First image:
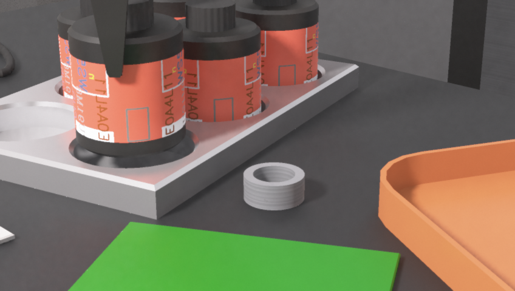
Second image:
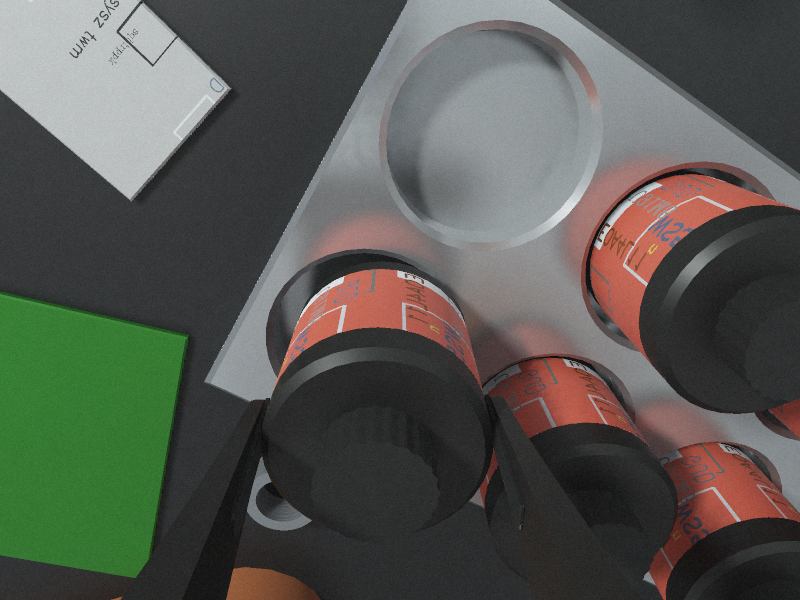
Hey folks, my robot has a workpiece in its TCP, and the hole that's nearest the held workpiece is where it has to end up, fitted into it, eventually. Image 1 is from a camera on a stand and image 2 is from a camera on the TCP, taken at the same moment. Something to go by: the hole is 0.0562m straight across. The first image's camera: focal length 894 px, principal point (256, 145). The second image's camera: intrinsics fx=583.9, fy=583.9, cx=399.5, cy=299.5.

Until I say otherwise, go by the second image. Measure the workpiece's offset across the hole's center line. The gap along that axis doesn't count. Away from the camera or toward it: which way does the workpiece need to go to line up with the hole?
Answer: away
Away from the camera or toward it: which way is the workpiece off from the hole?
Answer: toward
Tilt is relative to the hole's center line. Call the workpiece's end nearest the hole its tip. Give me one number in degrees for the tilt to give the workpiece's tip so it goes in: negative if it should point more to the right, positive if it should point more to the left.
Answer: +2°
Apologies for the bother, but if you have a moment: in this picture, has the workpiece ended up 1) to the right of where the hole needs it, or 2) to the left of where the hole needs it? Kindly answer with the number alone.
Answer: 1
